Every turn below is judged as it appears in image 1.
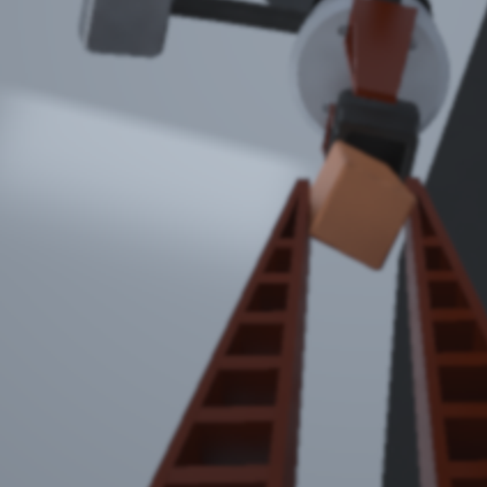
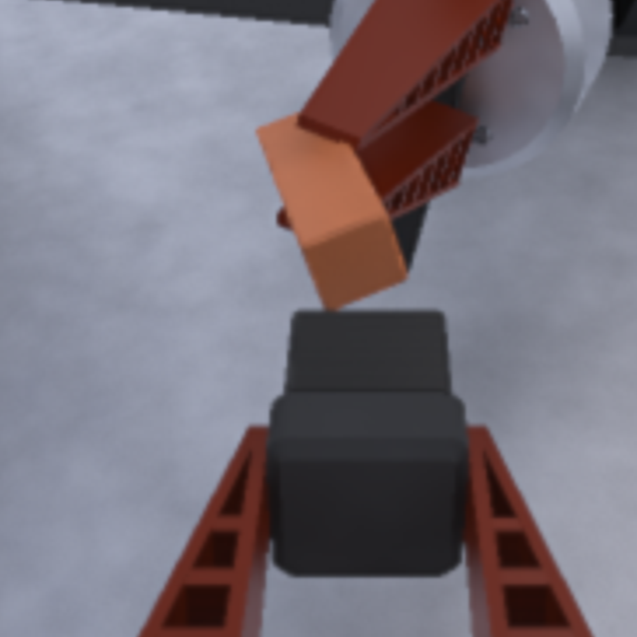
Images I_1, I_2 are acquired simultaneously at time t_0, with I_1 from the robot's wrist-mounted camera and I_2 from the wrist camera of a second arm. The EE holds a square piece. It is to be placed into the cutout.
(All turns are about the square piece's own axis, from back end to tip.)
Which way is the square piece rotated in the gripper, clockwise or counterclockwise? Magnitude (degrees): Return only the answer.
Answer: 28° clockwise
